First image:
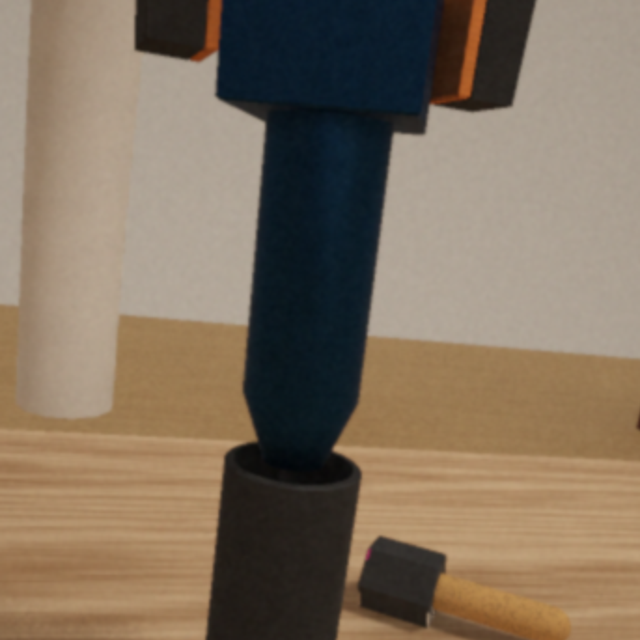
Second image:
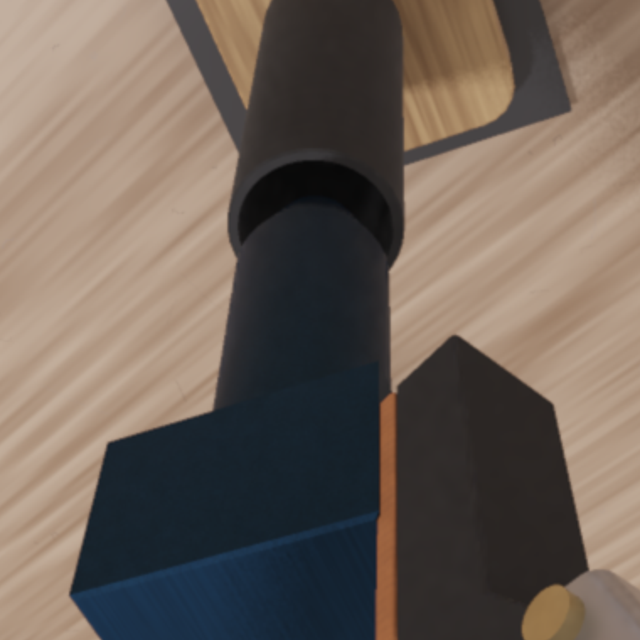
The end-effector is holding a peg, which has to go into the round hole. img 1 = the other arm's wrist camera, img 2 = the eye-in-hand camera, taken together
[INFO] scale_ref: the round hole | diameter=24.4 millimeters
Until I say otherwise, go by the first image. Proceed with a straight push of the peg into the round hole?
Yes. It's lined up and straight, so slide it straight in.
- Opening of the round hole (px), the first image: (293, 462)
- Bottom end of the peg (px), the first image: (293, 460)
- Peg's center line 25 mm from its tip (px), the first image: (306, 338)
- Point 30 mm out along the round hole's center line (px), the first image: (312, 314)
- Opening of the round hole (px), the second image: (315, 230)
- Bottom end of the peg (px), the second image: (315, 231)
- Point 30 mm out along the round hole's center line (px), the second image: (305, 342)
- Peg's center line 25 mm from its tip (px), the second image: (309, 319)
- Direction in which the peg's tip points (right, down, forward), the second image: [0.01, -0.63, 0.78]
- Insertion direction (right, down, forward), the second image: [0.02, -0.65, 0.76]
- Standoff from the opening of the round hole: 0 mm
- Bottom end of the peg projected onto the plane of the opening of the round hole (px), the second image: (315, 230)
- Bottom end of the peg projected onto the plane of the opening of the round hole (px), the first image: (293, 462)
